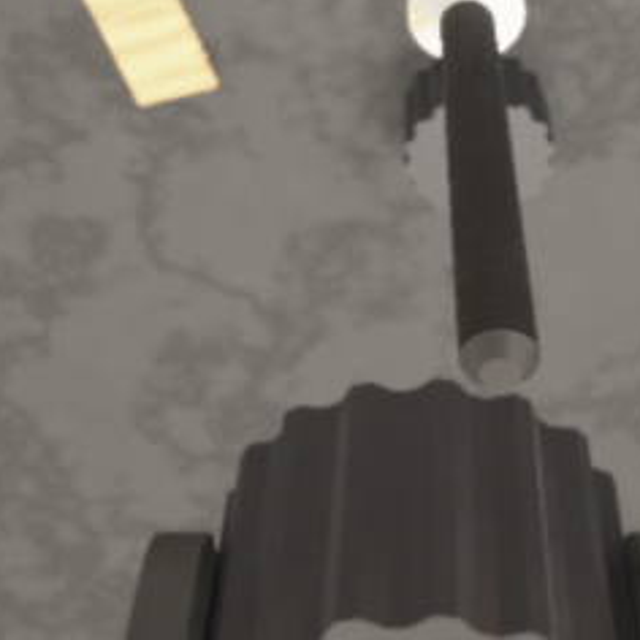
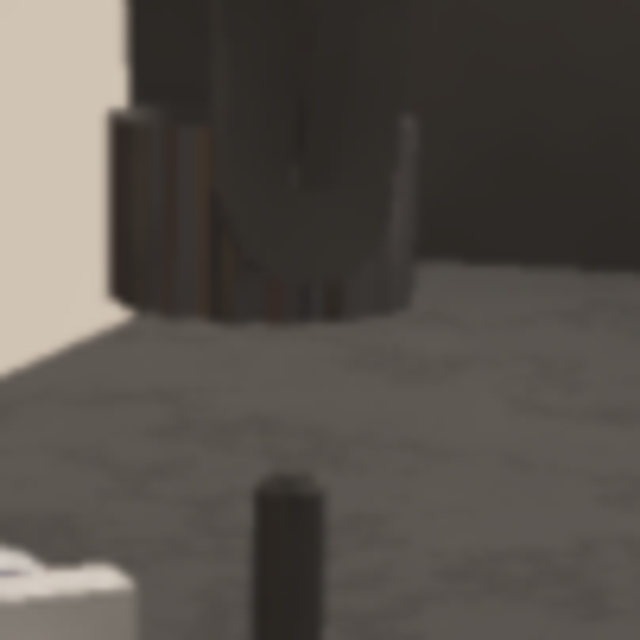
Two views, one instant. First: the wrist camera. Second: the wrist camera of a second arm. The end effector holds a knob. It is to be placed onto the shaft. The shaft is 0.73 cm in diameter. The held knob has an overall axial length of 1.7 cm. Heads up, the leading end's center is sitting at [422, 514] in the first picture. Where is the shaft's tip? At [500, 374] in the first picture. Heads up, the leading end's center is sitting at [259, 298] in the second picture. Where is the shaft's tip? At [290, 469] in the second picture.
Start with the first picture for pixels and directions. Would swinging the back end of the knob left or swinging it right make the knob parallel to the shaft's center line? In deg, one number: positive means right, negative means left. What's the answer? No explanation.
+1

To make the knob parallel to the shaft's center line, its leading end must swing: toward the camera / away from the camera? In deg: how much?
0 degrees

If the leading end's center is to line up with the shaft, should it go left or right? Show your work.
Leading end at [422, 514], shaft at [500, 374]
Gap along the axis ≈ 18.0 mm
Pushed straight on, it lands at [418, 328]
Its miss has a component of 79.7 px left
Scale that way ≈ 11.6 px/mm
Offset = 79.7 / 11.6 = 6.9 mm
Final answer: right

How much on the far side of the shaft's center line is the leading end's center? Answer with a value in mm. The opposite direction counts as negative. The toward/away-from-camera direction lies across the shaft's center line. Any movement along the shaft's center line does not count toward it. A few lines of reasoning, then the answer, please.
The first picture: leading end at [422, 514], shaft at [500, 374]
The second picture: leading end at [259, 298], shaft at [290, 469]
Let g be the gap along the axis, d the offset away from the first picture's camera, and s the offset to the right in the first picture
s ≈ -6.9 mm
In the first picture it looks 9.2 mm out along the axis: 0.75 g + 0.67 d + 0.03 s = 9.2
In the second picture it looks -3.1 mm across the axis (right is positive): 0.93 d - 0.36 s = -3.1
Solving: g = 17.9 mm, d = -6.0 mm
Final answer: -6.0
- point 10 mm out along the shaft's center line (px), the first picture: [510, 471]
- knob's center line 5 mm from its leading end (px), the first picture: [421, 578]
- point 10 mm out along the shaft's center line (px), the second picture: [291, 368]
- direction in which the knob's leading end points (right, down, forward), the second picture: [-0.04, 0.97, 0.23]
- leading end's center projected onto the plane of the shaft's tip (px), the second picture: [256, 489]
